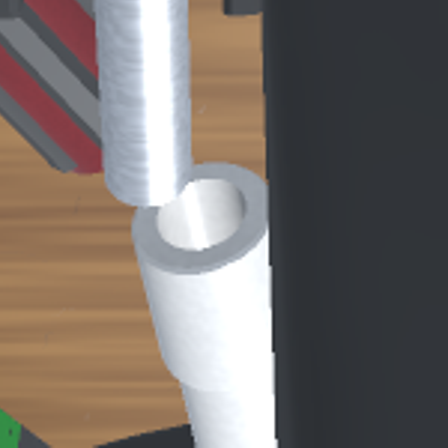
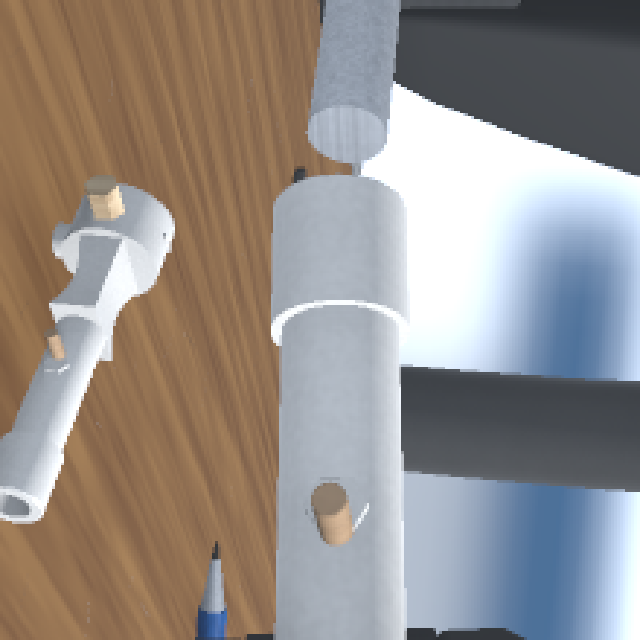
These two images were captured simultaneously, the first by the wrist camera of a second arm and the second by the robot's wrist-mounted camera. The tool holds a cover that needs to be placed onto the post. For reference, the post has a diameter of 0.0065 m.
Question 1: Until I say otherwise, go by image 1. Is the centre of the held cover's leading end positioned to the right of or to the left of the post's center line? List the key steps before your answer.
Leading end at [201, 212], post at [148, 171]
Gap along the axis ≈ 4.6 mm
Pushed straight on, it lands at [200, 166]
Its miss has a component of 52.4 px right
Scale that way ≈ 13.57 px/mm
Offset = 52.4 / 13.57 = 3.9 mm
Answer: Right

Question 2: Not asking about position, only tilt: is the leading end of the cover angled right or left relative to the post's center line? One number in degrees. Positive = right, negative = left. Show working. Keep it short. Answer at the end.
Leading end at [201, 212]
20 mm back along its center line: [248, 413]
If it were straight, that would be at [205, 398]
The difference has a component of 41.1 px right
At about 12.5 px/mm, that's 41.1 / 12.5 = 3.3 mm
Its tail end leans asin(3.3 / 20) = 9° that way, so its leading end points left
Answer: -9

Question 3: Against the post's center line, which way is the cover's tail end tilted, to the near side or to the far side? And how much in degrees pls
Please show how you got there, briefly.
Leading end at [201, 212]
20 mm back along its center line: [248, 413]
If it were straight, that would be at [205, 398]
The difference has a component of 20.8 px to the near side
At about 11.86 px/mm, that's 20.8 / 11.86 = 1.8 mm
Its tail end leans asin(1.8 / 20) = 5° that way, so its leading end points to the far side
Answer: 5° to the near side
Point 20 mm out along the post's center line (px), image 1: [156, 363]
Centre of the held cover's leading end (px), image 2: [340, 208]
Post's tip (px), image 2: [347, 134]
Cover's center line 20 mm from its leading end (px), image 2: [340, 435]
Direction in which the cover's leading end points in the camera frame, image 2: [-0.04, -0.91, 0.42]
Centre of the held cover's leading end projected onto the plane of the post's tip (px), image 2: [345, 167]

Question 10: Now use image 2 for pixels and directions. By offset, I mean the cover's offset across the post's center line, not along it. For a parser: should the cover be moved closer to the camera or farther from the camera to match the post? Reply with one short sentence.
It should be moved closer to the camera.
